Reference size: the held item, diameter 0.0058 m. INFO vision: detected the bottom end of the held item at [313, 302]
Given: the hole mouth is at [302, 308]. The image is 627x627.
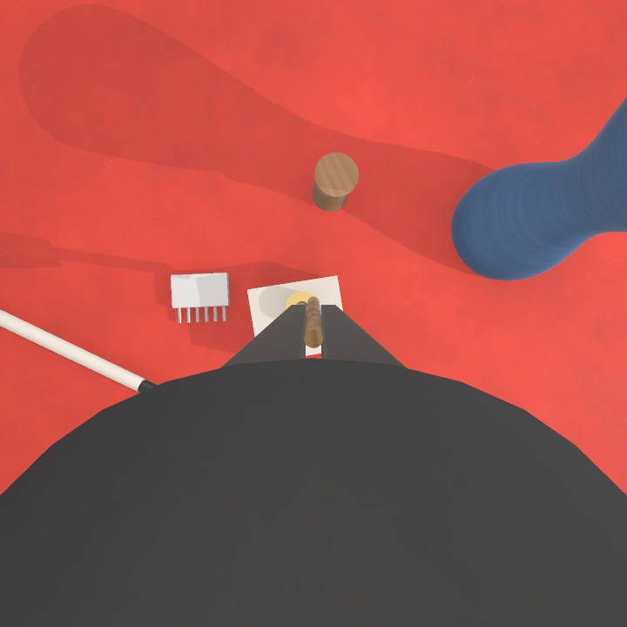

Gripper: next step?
Swing the held item's rear end 4 degrees right and 11 degrees up in the image, pivoting on its tip. Move the held item 4.9 mm left and 2.7 mm down in the image. Then guide it straight in.
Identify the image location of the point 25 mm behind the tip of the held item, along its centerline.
[313, 312]
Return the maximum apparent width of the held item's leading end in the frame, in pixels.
12
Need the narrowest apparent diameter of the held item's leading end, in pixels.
12
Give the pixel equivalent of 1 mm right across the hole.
1.9
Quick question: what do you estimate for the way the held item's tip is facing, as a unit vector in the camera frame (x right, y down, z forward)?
[0.00, -0.19, 0.98]
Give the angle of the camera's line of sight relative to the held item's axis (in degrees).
9
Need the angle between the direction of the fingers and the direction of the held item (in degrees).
7
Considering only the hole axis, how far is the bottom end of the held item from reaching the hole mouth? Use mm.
Unclear when looking along the axis: about 9 to 29 mm. A side view would help.
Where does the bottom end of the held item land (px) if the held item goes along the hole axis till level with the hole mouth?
[311, 303]
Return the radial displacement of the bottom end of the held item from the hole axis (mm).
5.6
